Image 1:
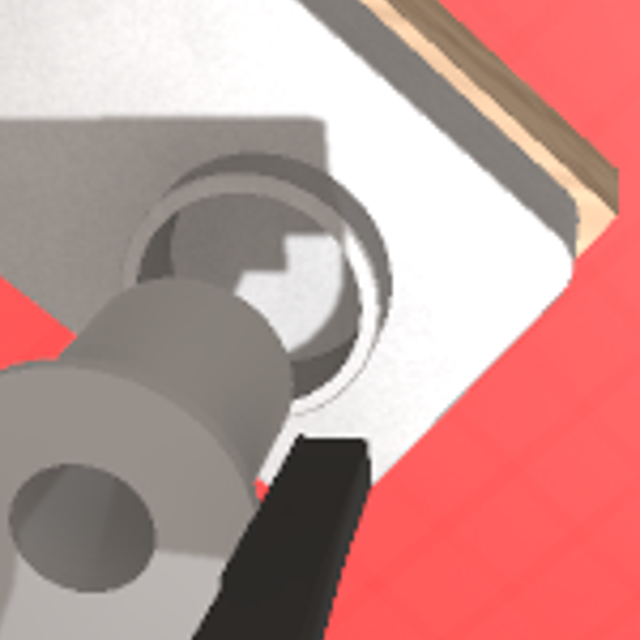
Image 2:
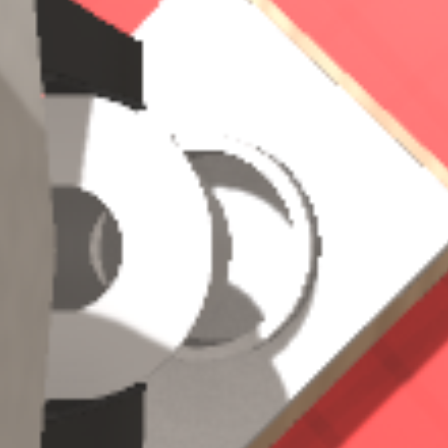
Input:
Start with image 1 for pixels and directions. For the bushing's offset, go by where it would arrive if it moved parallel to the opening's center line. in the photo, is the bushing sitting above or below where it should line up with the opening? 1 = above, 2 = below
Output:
1
